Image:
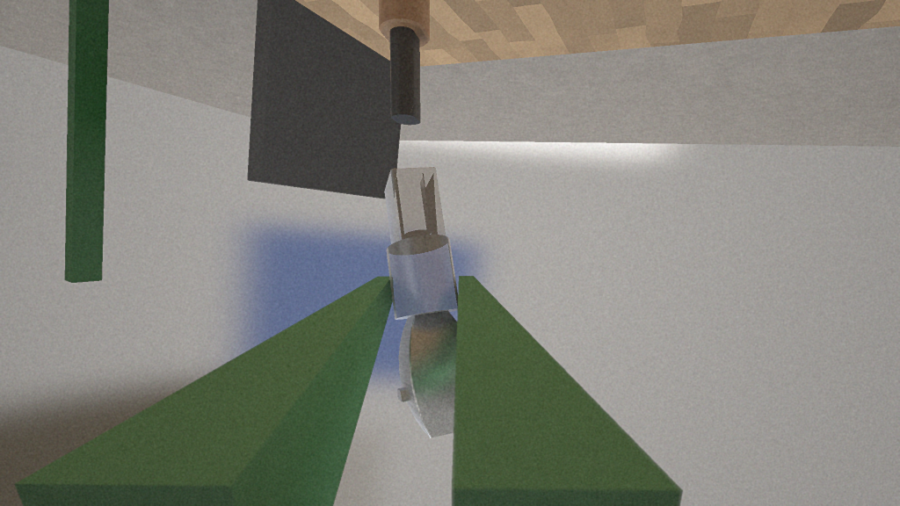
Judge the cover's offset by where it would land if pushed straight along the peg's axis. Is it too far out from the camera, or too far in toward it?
Too far out from the camera, 2.1 mm.
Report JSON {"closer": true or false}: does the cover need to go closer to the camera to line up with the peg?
{"closer": true}
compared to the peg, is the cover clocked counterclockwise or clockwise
clockwise
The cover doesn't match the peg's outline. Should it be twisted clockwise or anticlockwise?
anticlockwise
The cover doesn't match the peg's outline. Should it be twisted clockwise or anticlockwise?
anticlockwise
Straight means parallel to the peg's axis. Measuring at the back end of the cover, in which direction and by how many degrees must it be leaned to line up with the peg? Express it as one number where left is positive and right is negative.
+7°
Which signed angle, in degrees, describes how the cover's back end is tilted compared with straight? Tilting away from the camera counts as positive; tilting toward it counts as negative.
-15°
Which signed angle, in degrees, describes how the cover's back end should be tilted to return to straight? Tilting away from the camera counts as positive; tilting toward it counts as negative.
+15°
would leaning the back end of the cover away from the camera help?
yes
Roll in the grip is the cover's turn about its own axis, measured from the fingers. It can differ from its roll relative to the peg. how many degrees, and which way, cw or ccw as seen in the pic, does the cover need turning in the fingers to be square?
16° ccw
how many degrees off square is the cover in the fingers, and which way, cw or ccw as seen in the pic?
16° cw
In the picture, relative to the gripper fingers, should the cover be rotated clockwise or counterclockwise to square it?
It should be rotated counterclockwise.
